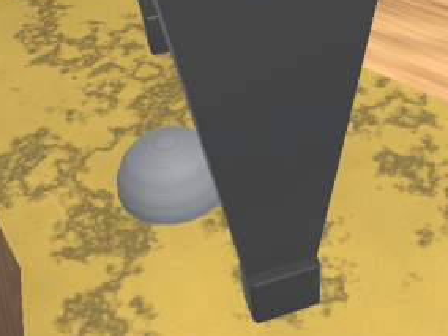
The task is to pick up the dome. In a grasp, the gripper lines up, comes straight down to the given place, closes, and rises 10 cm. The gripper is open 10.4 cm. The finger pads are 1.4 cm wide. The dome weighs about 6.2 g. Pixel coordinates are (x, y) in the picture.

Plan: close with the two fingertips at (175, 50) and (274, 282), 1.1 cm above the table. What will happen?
It slips out of the fingers as they lift.
